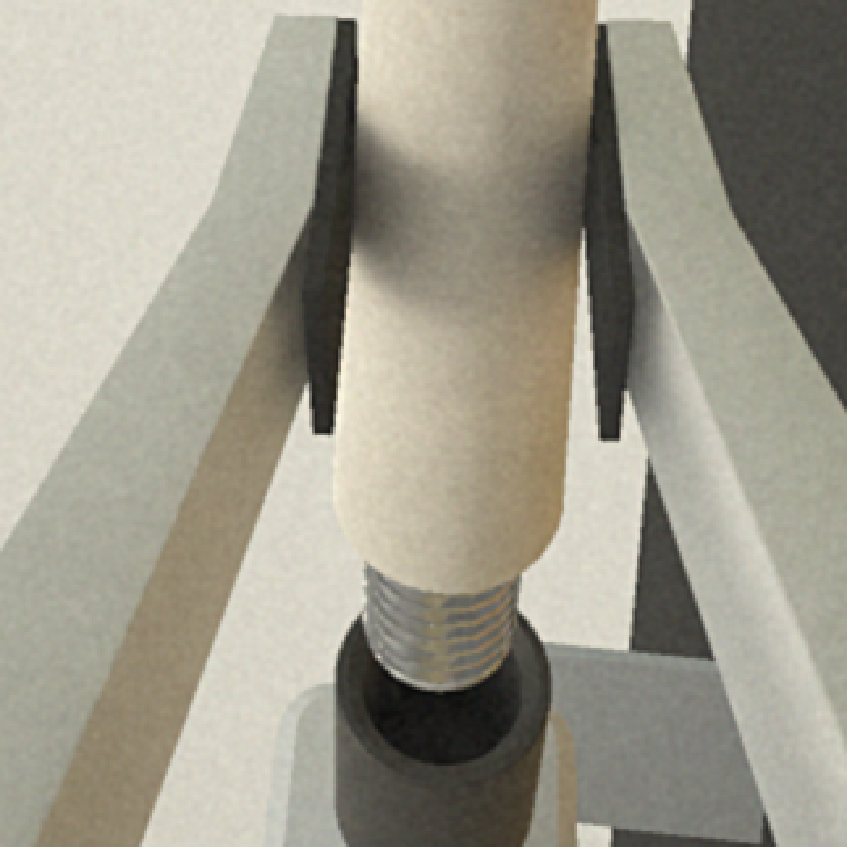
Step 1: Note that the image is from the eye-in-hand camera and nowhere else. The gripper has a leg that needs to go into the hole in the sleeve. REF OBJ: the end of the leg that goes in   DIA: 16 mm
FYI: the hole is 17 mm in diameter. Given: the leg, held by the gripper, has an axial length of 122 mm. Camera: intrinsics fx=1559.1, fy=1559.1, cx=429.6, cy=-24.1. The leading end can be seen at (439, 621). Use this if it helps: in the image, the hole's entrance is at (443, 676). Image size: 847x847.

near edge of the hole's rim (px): (437, 757)
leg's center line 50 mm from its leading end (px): (462, 283)
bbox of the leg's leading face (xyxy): [369, 558, 509, 688]
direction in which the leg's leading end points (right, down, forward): [-0.03, 0.81, 0.59]
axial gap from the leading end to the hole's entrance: 0.8 cm
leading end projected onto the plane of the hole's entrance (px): (437, 661)
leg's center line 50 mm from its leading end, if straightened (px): (463, 295)
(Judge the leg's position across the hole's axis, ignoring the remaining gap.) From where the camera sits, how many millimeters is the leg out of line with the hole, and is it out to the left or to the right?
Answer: 1 mm, to the left
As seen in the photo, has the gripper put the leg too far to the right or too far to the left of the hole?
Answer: It has put it too far to the left.
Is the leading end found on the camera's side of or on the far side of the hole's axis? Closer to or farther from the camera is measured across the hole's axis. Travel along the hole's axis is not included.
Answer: far side
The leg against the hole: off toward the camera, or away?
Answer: away
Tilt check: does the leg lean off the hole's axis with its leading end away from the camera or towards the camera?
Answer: towards
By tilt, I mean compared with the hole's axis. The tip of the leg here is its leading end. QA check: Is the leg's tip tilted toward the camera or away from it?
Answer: The tip is tilted 1.5° toward the camera.
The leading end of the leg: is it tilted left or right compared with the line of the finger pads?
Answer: left
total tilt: 1.5°
